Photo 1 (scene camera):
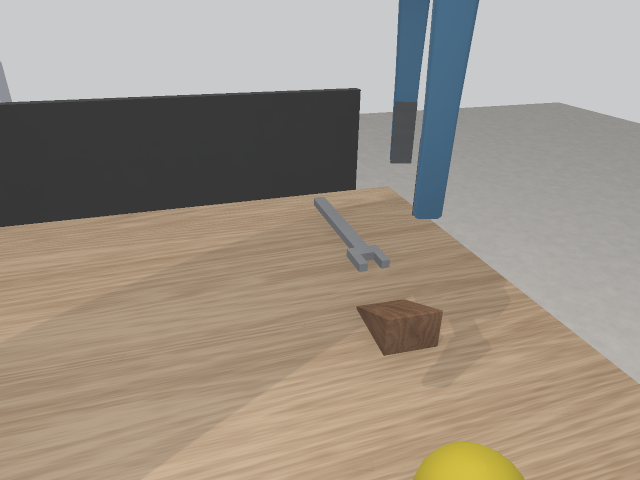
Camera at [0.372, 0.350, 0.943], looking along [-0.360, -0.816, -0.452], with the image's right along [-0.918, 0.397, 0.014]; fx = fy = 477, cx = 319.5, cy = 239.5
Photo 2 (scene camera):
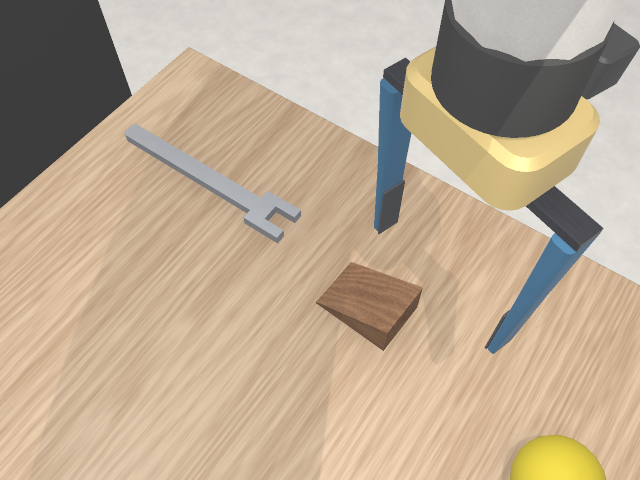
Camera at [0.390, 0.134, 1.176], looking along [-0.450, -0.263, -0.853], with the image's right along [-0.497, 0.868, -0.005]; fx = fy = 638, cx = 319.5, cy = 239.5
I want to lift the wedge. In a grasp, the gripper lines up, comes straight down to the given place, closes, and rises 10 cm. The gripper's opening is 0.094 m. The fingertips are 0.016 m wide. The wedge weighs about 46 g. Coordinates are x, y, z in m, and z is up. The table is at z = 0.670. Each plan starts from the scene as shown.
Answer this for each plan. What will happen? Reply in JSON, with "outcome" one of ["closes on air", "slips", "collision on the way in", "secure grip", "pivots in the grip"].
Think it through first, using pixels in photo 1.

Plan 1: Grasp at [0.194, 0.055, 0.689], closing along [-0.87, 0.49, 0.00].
Open fingertips: [315, 319] and [422, 327]
Their height above the table: 0.019 m
Way in: a finger hits the wedge at [427, 314].
Answer: {"outcome": "collision on the way in"}

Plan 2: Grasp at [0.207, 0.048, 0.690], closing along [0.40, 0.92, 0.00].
Open fingertips: [354, 357] and [348, 291]
Their height above the table: 0.020 m
Way in: clear.
Between the pads: nothing. They close 0.010 m to the side of it.
Answer: {"outcome": "closes on air"}
